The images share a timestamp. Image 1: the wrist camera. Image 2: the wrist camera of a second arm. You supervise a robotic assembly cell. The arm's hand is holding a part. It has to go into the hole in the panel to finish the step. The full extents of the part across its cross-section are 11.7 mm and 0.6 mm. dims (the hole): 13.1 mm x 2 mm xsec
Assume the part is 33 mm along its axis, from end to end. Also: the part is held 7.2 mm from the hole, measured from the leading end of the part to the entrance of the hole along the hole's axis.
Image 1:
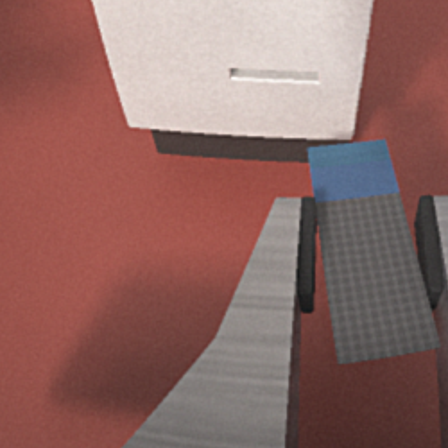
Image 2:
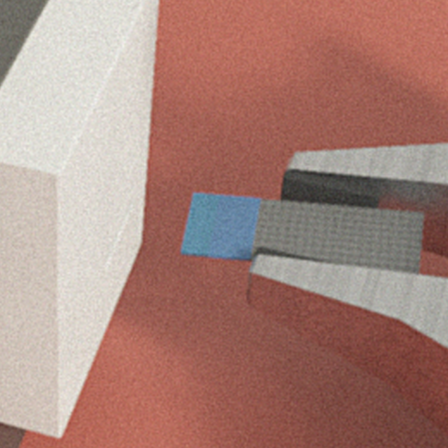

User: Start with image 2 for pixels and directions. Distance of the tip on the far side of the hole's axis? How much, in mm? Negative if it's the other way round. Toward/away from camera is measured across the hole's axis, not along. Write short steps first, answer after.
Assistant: Image 2: tip at [187, 223], hole at [120, 230]
Image 1: tip at [346, 144], hole at [274, 76]
Let g be the gap along the axis, d the offset away from image 2's camera, and s the offset downward in image 2
s ≈ -3.1 mm
In image 2 it looks 9.3 mm out along the axis: 0.98 g + 0.18 d = 9.3
In image 1 it looks 11.5 mm across the axis (right is positive): 0.74 d - 0.67 s = 11.5
Solving: g = 7.2 mm, d = 12.7 mm
Answer: 12.7

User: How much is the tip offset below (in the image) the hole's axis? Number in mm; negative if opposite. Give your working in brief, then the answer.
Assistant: Tip at [187, 223], hole at [120, 230]
Gap along the axis ≈ 7.2 mm
Pushed straight in, it lands at [140, 212]
Its miss has a component of 22.1 px up in the image
Scale that way ≈ 7.06 px/mm
Offset = 22.1 / 7.06 = 3.1 mm
Answer: -3.1

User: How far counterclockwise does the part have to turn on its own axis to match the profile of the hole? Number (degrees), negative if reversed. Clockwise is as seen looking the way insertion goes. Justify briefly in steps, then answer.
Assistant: Across its tip, its midline runs from [180, 253] to [193, 193]
Matched to the hole, that would run from [180, 251] to [193, 196]
So it's rolled about 4° counterclockwise
Answer: -4
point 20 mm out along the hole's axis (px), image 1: [265, 191]
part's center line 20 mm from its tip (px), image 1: [370, 260]
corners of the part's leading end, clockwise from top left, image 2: [193, 192], [193, 195], [180, 254], [180, 252]
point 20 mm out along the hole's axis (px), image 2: [261, 263]
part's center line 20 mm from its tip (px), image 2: [325, 235]
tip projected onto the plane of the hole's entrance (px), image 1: [345, 108]

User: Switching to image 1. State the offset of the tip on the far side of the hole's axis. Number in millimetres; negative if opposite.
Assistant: 7.2

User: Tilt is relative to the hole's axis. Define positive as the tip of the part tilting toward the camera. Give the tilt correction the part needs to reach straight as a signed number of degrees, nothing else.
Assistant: 5

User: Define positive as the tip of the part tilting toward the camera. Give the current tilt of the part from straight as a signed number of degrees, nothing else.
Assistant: -5

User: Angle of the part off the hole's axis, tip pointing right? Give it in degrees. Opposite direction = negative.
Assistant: -6

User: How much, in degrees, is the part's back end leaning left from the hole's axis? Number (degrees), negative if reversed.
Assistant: -6
